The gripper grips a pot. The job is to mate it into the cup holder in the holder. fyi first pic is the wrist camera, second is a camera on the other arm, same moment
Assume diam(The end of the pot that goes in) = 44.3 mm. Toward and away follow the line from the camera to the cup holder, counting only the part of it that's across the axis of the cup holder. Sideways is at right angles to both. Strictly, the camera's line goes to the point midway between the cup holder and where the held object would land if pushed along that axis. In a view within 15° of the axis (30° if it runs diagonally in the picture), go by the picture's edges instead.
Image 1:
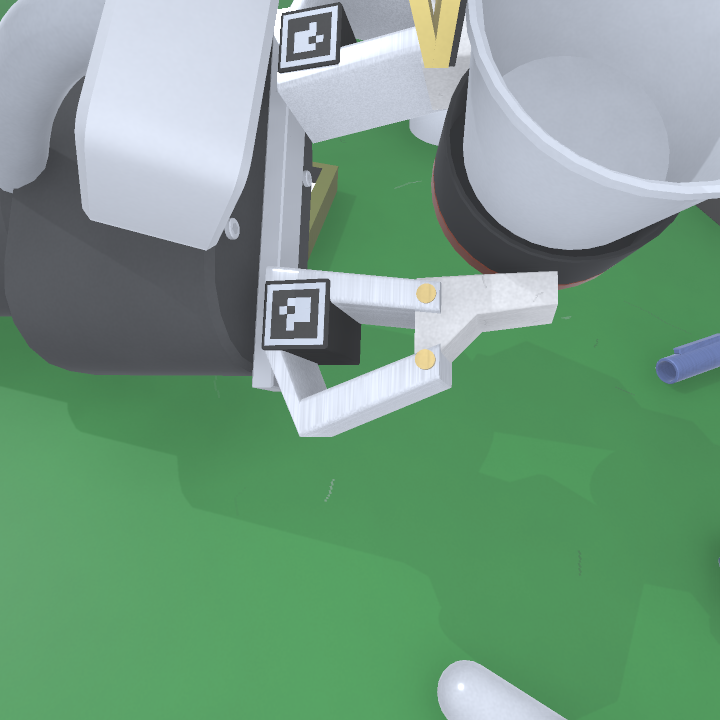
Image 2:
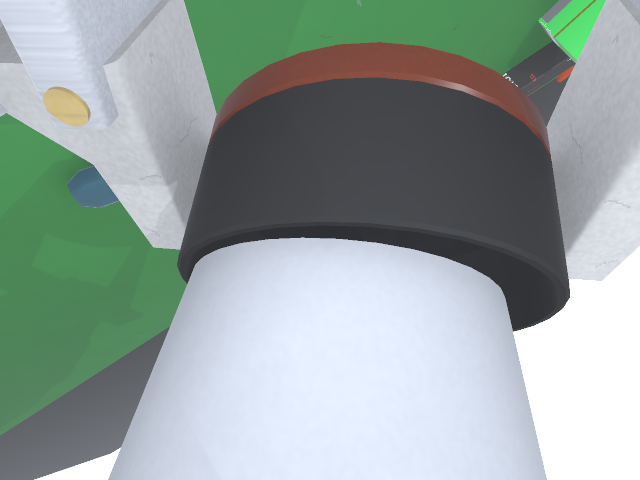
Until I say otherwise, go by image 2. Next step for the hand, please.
It's lined up and straight, so slide it straight in.
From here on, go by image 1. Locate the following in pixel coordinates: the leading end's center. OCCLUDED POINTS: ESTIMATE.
(566, 149)
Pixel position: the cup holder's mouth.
(572, 138)
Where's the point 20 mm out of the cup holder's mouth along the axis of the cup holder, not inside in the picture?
(614, 78)
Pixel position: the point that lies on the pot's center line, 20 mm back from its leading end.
(608, 91)
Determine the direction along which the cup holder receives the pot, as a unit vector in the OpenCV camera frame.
[0.01, 0.13, 0.99]
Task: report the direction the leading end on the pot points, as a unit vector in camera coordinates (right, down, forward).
[0.01, 0.13, 0.99]
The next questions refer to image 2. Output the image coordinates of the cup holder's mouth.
(361, 303)
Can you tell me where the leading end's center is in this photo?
(343, 300)
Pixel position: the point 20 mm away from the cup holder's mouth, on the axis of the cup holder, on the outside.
(351, 449)
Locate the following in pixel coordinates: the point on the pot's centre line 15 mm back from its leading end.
(334, 407)
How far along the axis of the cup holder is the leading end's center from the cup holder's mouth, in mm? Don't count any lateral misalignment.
0 mm
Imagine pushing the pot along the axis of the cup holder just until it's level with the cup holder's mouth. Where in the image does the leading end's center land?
(343, 299)
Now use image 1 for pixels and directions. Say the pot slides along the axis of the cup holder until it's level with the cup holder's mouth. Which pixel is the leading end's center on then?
(566, 150)
